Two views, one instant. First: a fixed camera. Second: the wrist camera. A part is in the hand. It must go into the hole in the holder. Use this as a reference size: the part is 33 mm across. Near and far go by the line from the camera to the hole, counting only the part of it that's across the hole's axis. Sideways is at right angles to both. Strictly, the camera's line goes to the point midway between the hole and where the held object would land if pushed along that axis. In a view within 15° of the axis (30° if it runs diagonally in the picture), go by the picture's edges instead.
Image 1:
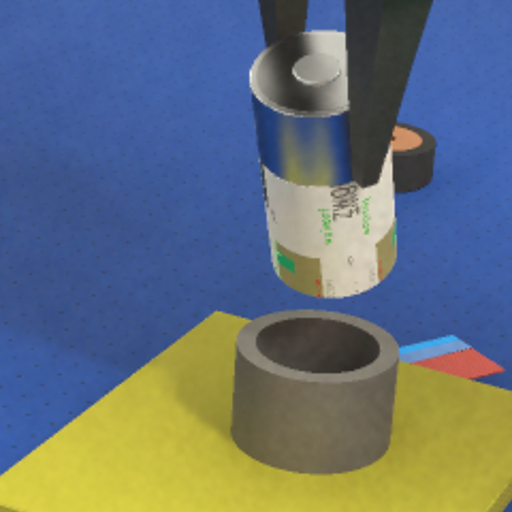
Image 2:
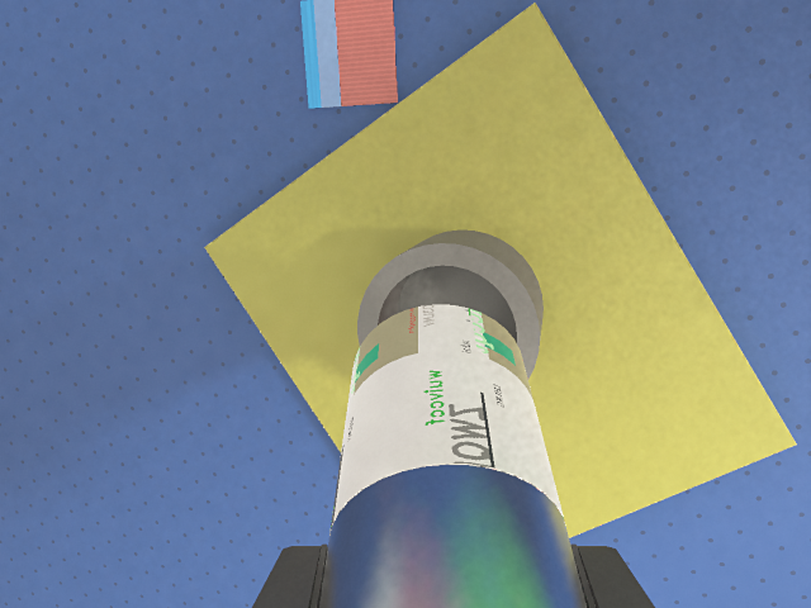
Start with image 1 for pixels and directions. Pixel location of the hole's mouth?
(318, 344)
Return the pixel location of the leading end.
(334, 254)
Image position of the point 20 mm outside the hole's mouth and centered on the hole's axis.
(323, 277)
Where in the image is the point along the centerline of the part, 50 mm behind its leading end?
(320, 107)
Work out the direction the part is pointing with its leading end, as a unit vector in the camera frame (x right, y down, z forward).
[0.07, 0.69, 0.72]
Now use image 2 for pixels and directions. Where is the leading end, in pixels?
(438, 376)
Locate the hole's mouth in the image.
(445, 335)
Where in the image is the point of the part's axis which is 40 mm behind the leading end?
(448, 557)
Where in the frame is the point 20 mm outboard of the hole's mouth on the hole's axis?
(427, 362)
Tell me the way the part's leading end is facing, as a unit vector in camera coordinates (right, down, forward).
[0.00, -0.52, 0.85]
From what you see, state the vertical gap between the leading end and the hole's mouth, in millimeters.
28.2 mm
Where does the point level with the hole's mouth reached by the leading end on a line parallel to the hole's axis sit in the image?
(461, 335)
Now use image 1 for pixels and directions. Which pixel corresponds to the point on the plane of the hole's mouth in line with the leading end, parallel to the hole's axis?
(326, 350)
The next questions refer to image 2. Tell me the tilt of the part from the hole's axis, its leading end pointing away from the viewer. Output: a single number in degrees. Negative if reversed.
-10
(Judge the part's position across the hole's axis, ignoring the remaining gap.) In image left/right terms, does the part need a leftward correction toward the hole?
Yes
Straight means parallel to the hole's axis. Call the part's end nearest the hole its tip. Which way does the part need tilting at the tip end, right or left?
Right
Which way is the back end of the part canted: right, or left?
It's canted right.
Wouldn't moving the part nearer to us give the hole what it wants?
No
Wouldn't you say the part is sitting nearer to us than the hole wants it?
Yes
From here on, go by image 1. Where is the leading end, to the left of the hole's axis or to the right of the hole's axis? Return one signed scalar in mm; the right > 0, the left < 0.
2.4
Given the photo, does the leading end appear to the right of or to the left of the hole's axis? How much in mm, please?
right, 2.4 mm
